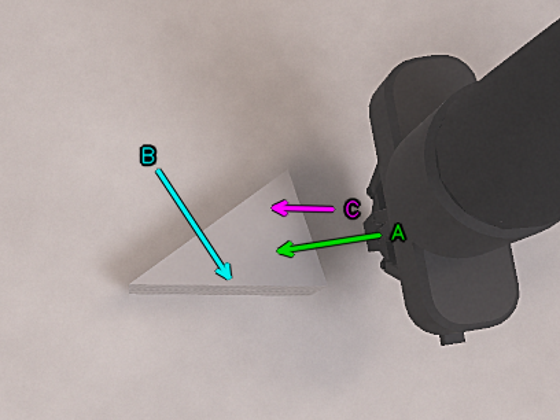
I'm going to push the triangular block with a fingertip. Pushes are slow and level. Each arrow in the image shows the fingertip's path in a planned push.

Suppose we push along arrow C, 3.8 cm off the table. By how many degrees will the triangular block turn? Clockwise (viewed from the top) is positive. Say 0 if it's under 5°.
-11
